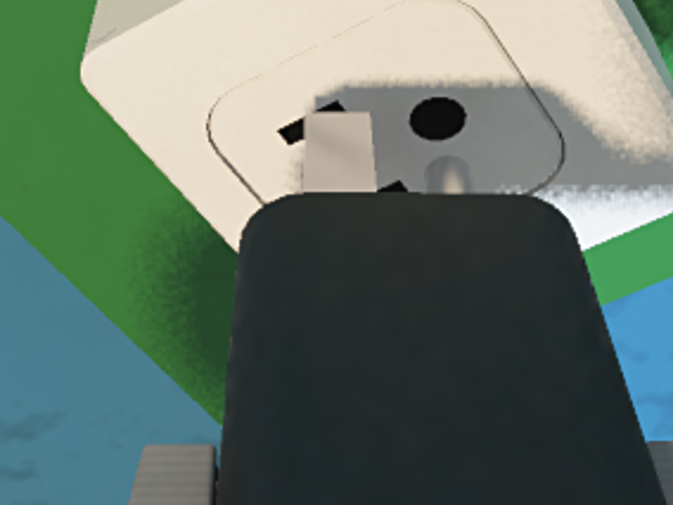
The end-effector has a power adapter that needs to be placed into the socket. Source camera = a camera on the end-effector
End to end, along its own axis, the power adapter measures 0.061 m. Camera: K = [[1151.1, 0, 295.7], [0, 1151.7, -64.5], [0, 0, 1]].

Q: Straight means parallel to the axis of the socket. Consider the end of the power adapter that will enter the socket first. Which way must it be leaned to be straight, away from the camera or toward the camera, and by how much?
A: Toward the camera, 7.7°
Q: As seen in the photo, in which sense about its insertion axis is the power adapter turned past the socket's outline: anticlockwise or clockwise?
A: clockwise
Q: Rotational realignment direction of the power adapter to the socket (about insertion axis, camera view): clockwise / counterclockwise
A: counterclockwise
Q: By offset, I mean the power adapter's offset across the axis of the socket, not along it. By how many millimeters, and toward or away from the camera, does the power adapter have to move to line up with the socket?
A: 1 mm away from the camera.
